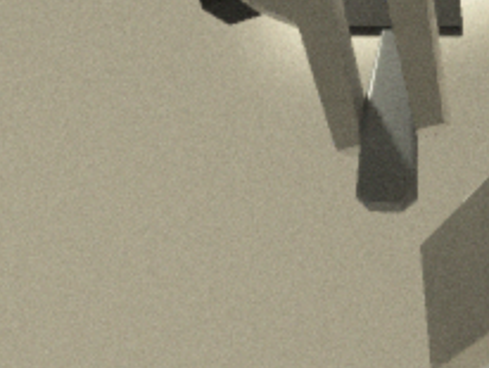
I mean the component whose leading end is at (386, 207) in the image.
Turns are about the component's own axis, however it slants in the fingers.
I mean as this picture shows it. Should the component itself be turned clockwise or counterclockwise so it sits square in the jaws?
counterclockwise
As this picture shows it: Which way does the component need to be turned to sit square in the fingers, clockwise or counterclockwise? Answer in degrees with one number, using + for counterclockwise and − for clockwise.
+18.1
